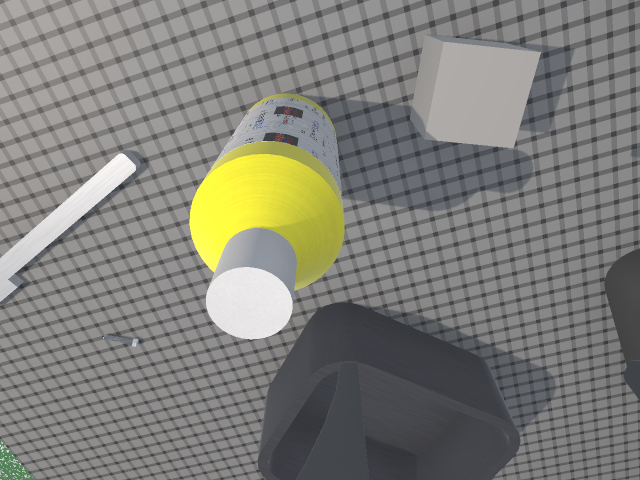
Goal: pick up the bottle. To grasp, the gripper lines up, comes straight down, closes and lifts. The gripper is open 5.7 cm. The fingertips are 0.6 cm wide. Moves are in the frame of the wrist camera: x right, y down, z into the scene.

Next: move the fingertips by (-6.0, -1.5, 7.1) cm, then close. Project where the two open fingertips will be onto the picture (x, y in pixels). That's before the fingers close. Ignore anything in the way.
(175, 276) and (333, 275)

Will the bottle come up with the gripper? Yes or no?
Yes

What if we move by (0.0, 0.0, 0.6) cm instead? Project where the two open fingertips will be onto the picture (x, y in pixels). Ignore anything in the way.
(355, 363) and (610, 361)

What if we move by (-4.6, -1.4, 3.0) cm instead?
(181, 288) and (388, 286)

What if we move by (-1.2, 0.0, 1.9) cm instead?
(304, 349) and (530, 348)
